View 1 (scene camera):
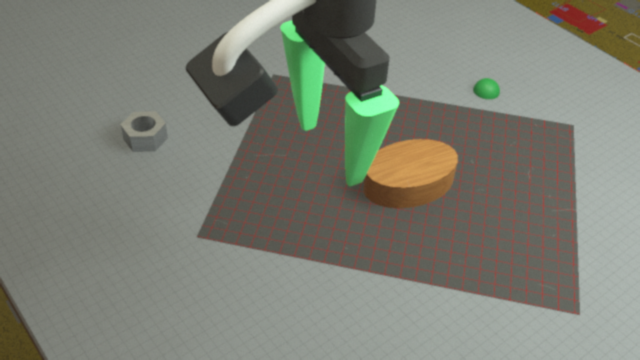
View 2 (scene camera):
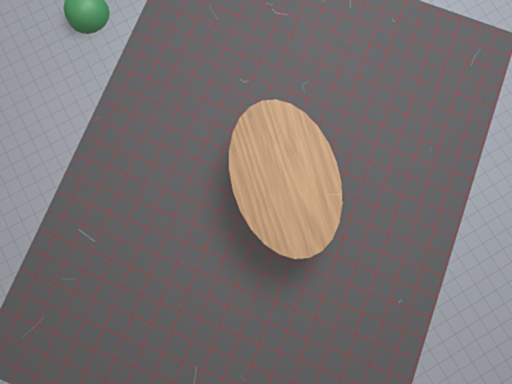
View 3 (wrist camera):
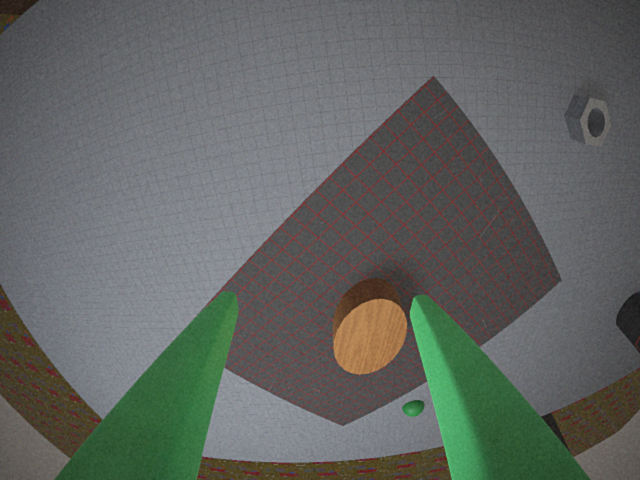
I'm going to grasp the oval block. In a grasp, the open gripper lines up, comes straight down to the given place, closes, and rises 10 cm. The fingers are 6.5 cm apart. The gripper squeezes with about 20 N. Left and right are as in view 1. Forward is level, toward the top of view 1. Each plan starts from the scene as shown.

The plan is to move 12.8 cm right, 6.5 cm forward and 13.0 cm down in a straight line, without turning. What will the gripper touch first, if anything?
The oval block

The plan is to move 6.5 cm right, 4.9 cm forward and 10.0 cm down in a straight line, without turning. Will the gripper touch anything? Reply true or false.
true

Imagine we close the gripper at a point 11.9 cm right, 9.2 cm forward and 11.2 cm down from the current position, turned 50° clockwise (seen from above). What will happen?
It slips out as the fingers close.

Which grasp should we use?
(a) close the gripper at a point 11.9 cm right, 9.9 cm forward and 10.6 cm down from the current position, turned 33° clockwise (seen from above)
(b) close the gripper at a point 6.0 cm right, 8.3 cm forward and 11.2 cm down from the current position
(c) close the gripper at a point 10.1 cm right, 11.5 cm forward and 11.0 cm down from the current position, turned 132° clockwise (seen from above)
(b)

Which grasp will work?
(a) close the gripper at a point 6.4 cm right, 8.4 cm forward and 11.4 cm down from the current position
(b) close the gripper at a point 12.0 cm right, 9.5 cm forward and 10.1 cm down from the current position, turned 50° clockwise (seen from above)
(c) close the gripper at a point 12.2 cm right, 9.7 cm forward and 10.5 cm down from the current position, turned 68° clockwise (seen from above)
(a)

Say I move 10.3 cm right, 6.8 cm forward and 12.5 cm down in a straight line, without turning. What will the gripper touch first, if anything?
The oval block
